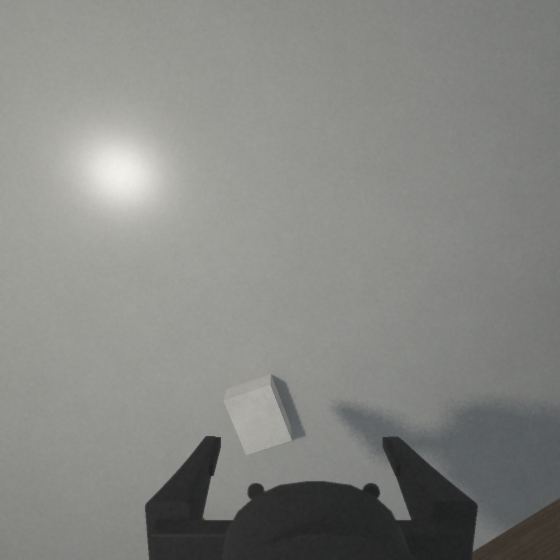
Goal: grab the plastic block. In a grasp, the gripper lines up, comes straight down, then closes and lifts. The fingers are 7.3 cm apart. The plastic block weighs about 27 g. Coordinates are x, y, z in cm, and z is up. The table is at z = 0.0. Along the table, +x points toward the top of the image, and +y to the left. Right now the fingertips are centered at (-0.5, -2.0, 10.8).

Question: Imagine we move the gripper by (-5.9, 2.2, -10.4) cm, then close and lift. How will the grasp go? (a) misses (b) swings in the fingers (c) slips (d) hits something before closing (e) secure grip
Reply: e

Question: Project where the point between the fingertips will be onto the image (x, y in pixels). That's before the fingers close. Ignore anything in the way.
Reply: (264, 426)

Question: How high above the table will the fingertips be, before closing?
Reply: 0.4 cm
